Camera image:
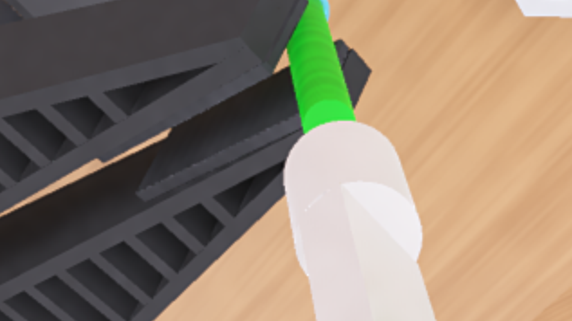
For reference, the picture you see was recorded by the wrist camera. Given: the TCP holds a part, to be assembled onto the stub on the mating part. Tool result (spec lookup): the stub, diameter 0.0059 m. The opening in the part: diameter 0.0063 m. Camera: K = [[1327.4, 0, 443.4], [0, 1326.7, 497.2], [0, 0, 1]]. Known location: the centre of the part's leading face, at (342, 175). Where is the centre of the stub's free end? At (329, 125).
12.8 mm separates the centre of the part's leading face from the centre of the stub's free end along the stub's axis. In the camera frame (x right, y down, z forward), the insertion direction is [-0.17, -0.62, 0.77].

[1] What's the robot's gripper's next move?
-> It's lined up and straight, so guide it straight on.
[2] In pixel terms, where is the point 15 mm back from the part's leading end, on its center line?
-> (360, 245)
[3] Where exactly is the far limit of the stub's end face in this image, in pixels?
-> (336, 149)
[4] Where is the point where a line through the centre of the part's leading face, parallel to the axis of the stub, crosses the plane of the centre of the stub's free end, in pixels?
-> (329, 125)
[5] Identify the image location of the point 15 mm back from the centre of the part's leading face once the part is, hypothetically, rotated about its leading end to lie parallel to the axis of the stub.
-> (360, 245)
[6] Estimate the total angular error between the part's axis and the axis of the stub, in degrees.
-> 0.0
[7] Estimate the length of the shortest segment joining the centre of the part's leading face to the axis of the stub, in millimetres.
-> 0.0
